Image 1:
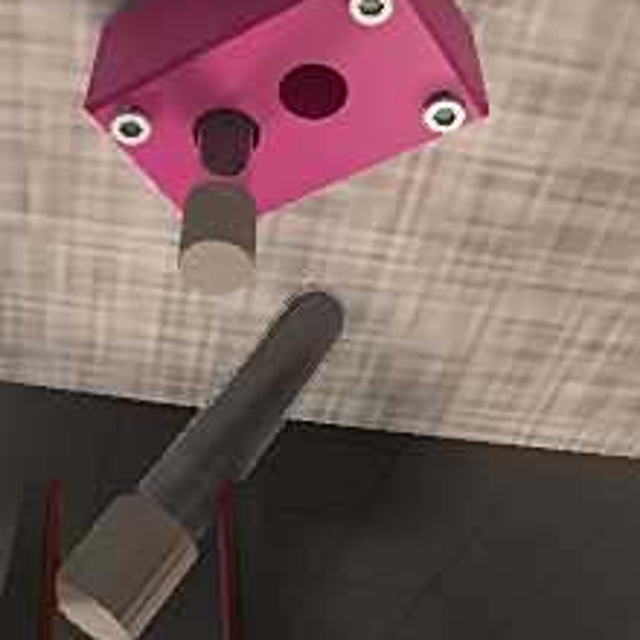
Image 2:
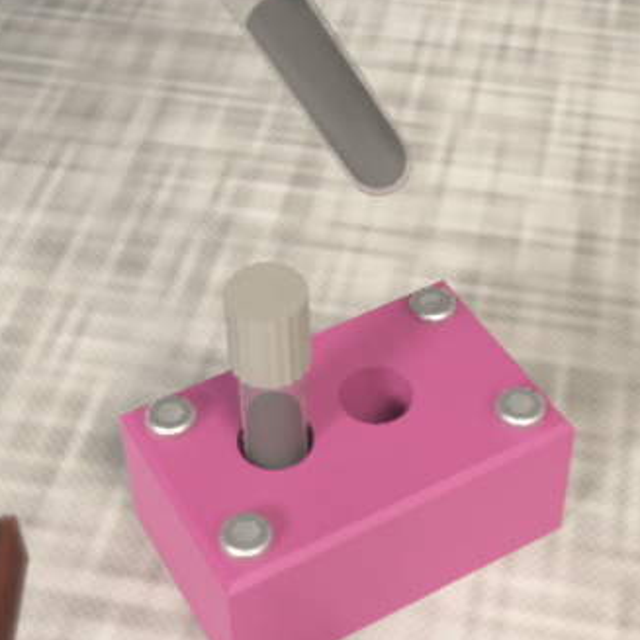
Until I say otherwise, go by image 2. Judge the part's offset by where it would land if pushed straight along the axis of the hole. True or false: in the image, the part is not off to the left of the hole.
True

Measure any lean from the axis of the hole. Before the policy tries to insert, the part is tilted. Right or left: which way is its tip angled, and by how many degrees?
Right, 29 degrees

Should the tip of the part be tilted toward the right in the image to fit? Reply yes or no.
no

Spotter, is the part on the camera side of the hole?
Yes
